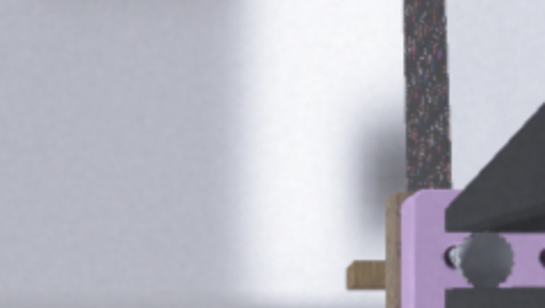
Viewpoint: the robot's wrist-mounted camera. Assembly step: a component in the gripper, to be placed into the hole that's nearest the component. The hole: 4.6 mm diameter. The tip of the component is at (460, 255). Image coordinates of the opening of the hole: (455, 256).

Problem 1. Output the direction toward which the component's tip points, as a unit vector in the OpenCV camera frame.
[-0.08, -0.08, 0.99]
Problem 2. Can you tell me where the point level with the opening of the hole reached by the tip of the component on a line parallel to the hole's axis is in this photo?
(451, 256)
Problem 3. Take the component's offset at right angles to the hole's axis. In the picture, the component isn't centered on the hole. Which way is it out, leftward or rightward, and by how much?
Leftward, 0.8 mm
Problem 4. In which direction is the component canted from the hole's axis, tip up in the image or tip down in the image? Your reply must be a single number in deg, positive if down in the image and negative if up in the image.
-5
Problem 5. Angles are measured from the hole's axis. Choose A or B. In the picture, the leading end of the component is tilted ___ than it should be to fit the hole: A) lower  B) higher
B
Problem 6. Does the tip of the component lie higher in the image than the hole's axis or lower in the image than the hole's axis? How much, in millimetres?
0.1 mm higher
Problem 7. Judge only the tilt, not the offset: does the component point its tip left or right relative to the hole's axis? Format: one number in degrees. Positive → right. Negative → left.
0
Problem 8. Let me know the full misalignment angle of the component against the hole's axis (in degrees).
5
